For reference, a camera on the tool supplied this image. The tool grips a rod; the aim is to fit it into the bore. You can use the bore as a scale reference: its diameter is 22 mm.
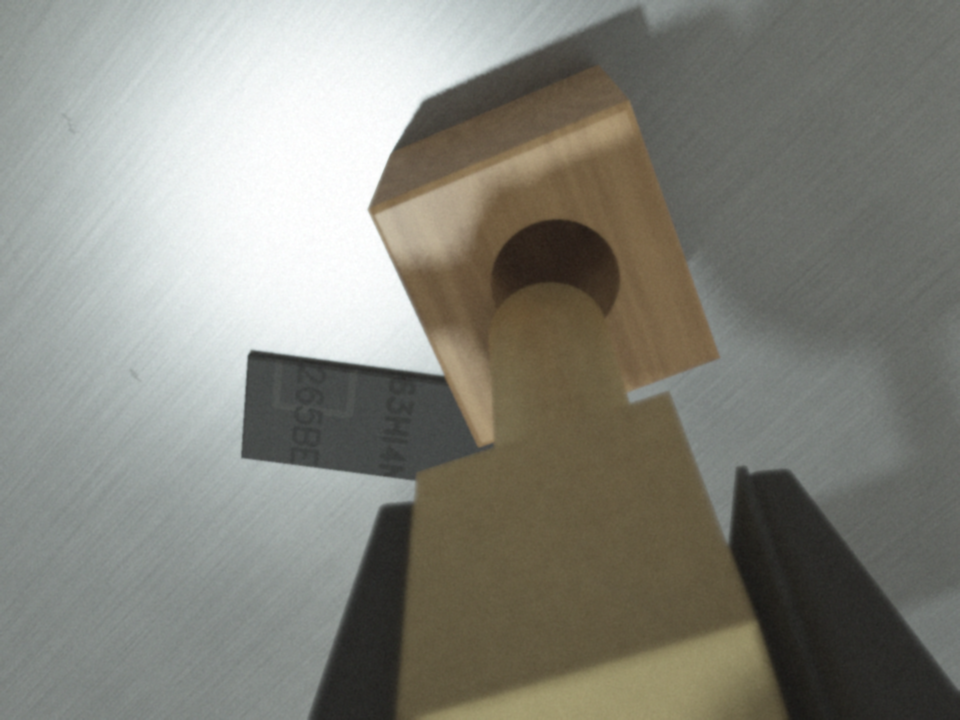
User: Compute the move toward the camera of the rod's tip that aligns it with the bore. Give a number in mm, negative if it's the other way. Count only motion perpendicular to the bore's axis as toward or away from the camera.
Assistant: 7.8
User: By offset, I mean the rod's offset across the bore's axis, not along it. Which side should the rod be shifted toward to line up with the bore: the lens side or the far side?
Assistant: the lens side
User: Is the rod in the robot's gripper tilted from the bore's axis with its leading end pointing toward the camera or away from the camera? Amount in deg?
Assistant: toward, 4°
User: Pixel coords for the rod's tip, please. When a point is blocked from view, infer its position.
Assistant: (547, 332)
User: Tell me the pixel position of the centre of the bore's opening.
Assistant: (555, 281)
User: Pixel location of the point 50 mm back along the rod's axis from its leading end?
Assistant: (575, 501)
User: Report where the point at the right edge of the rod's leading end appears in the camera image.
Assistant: (594, 323)
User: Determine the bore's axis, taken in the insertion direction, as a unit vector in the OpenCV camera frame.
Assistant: [0.01, -0.39, 0.92]
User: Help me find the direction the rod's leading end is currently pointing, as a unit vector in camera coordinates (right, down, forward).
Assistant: [-0.01, -0.45, 0.89]
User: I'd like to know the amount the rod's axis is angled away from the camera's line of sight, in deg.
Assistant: 26°
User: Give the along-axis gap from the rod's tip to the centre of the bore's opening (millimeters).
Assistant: 2.5 mm
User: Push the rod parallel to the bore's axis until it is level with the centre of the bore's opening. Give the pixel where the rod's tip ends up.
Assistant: (546, 327)
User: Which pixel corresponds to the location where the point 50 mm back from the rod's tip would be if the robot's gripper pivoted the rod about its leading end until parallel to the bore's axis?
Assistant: (571, 480)
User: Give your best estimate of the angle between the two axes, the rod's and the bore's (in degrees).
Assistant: 4°
